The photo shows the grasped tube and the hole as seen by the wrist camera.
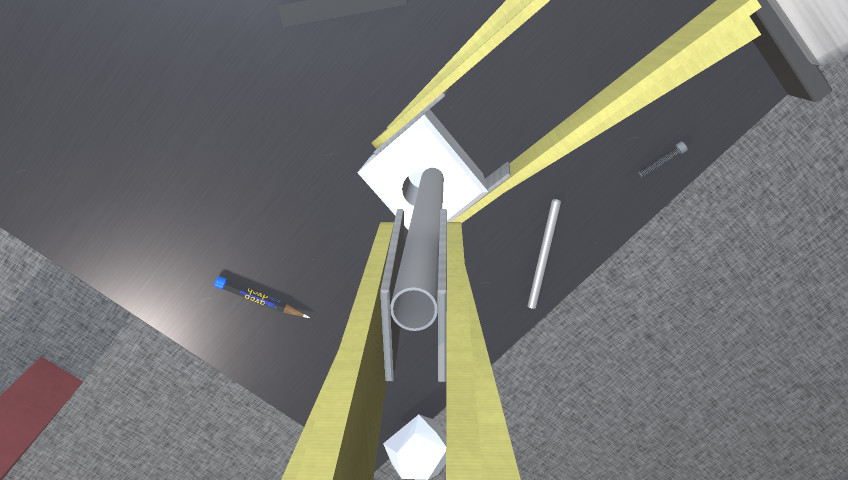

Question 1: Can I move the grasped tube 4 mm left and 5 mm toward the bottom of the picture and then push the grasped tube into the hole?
Yes. It's already straight, so go ahead.
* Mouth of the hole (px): (420,189)
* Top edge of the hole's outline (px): (420,171)
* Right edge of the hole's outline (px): (438,189)
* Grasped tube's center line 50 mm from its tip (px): (426,220)
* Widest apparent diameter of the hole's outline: 36 px
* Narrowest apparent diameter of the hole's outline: 35 px
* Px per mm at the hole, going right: 2.9
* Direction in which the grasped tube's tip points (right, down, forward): [0.04, -0.31, 0.95]
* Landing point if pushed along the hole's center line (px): (432,174)
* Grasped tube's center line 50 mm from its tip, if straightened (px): (426,219)
